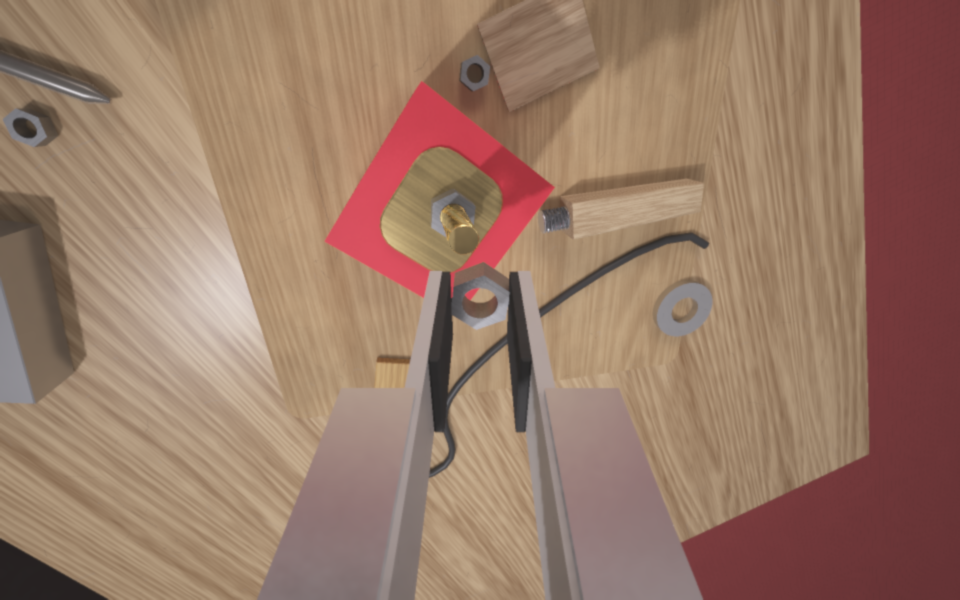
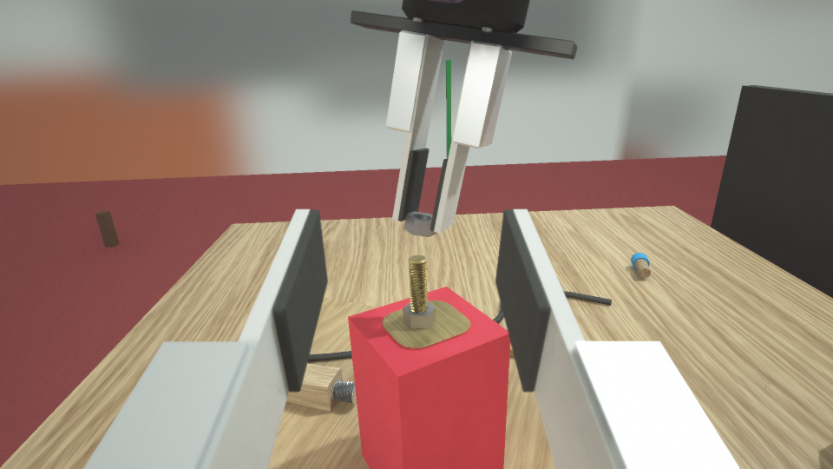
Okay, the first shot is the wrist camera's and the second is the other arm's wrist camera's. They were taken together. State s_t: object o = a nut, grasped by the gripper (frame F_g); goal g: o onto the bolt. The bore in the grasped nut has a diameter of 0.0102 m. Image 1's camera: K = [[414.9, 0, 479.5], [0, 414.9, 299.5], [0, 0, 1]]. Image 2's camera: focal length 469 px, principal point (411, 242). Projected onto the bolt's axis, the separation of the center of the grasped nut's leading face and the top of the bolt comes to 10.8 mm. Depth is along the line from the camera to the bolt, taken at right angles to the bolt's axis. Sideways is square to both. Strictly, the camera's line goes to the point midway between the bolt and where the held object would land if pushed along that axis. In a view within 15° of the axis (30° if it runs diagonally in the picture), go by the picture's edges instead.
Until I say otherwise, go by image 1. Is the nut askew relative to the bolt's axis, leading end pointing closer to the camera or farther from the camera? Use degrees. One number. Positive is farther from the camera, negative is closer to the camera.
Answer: -3.3
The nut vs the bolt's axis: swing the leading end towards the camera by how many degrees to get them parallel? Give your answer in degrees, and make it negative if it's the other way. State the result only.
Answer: -3.3
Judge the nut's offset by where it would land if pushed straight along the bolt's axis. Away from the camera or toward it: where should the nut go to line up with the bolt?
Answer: Toward it
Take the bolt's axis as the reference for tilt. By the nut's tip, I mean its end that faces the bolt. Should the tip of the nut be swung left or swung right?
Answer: It should be swung left.
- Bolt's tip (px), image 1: (464, 240)
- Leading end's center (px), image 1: (479, 288)
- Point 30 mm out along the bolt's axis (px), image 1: (480, 275)
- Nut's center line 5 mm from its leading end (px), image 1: (479, 297)
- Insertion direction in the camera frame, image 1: [-0.17, -0.41, 0.89]
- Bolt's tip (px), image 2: (417, 258)
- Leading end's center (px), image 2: (420, 231)
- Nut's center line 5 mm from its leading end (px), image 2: (421, 222)
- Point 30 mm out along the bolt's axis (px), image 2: (415, 205)
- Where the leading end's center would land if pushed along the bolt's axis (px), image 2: (420, 249)
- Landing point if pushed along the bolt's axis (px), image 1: (474, 275)
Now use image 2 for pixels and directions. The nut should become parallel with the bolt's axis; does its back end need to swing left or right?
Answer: Left
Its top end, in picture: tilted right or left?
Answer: right
